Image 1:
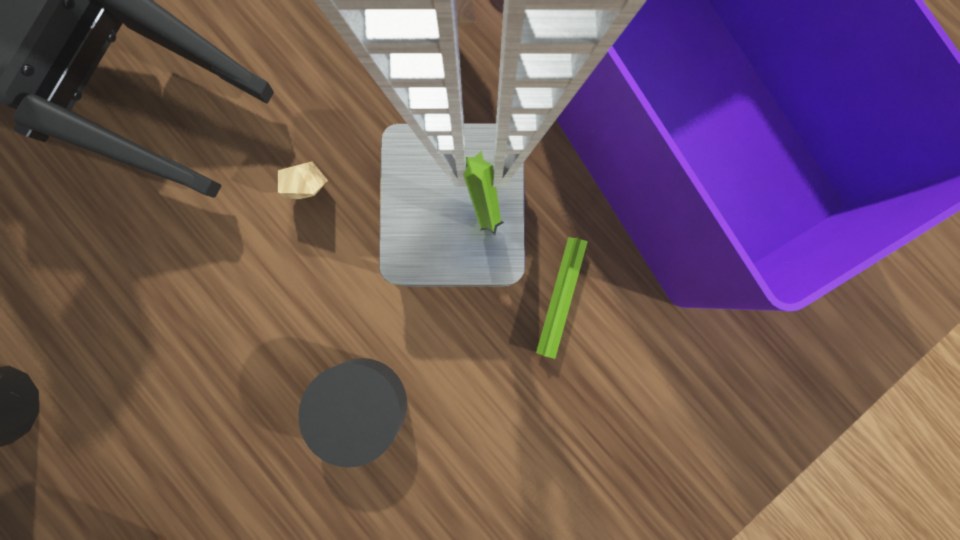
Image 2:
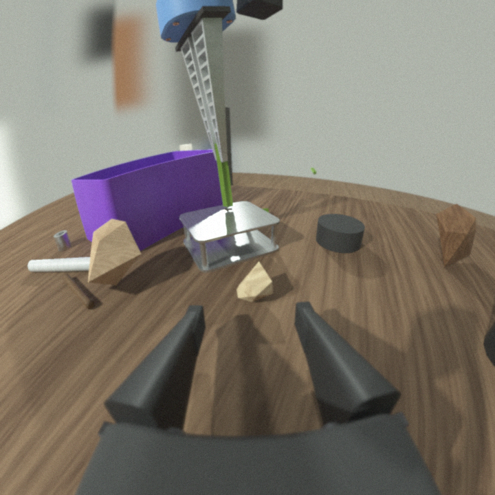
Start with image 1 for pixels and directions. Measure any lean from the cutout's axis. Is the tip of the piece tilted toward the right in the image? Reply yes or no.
yes
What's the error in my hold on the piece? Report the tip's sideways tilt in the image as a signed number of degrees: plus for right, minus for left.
5°
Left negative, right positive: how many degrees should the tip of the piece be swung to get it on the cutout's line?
-5°
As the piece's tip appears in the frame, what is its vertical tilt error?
Tip tilted down
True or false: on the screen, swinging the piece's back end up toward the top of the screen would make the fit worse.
True
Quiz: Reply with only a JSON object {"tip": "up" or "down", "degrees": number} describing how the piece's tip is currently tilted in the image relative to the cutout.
{"tip": "down", "degrees": 6}
